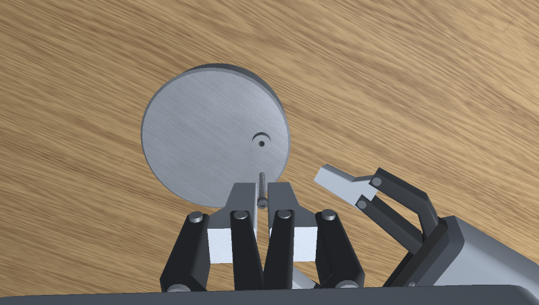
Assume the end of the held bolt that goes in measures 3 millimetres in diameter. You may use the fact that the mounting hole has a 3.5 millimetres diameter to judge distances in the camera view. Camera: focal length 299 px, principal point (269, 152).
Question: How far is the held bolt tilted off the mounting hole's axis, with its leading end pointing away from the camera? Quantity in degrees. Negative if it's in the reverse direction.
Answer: -1

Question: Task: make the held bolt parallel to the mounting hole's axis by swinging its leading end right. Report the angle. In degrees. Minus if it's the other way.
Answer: 0

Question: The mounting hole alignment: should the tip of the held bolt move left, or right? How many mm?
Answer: 0 mm

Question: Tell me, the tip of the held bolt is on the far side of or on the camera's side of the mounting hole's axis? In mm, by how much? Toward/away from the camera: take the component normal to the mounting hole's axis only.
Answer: 1 mm to the far side
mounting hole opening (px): (261, 143)
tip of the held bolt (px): (262, 174)
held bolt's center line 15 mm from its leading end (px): (262, 189)
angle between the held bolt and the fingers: 2°
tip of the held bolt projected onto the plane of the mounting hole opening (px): (261, 145)
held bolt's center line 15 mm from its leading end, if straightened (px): (262, 189)
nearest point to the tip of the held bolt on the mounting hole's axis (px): (261, 173)
